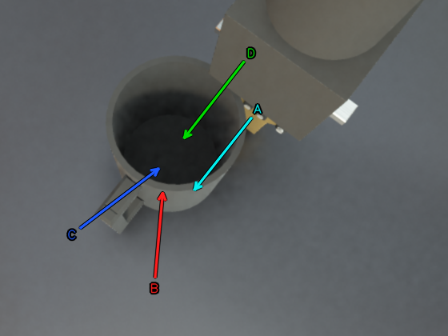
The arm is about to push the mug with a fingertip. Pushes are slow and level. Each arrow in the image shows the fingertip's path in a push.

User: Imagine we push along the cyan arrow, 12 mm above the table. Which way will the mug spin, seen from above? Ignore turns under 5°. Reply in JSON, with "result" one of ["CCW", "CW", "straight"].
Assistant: {"result": "CW"}
